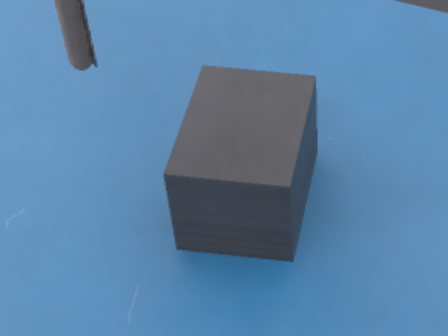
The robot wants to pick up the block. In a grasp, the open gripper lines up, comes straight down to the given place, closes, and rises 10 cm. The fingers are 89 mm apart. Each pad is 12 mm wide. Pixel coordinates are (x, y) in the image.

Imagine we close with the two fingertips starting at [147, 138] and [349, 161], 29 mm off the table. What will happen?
It's held firmly, and lifts cleanly.
